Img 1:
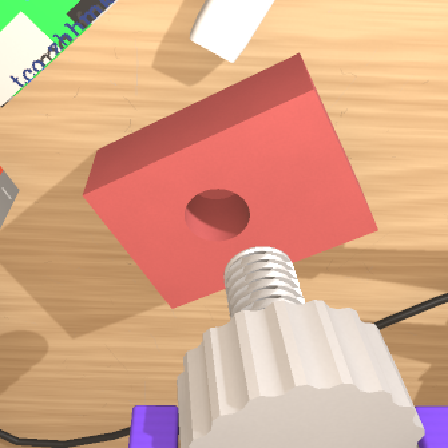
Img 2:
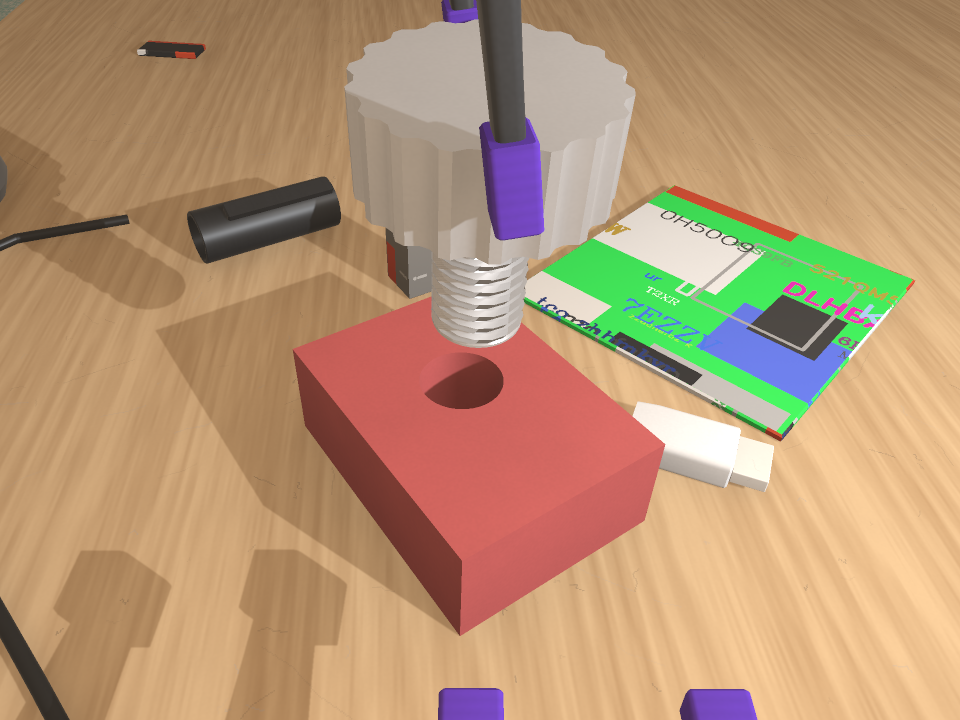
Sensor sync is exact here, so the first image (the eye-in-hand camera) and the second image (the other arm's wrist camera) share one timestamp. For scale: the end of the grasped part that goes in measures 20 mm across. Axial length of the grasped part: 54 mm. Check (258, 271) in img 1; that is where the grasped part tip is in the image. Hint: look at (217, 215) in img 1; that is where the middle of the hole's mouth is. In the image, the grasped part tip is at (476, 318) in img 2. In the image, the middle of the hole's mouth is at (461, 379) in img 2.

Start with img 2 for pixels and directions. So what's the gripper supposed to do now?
Swing the grasped part's tail end 5° away from the camera, pivoting on its tip. Shift the grasped part 3.1 mm left and 10.6 mm away from the camera. Then push it straight in.
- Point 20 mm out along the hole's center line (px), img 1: (218, 257)
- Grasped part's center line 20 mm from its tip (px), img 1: (271, 327)
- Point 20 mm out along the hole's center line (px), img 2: (463, 315)
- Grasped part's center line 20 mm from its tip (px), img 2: (480, 243)
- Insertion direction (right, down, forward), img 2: [-0.03, 0.76, 0.65]
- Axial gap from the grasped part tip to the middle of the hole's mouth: 27.6 mm
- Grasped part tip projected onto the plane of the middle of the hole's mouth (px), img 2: (473, 409)
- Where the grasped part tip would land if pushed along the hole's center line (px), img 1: (251, 212)
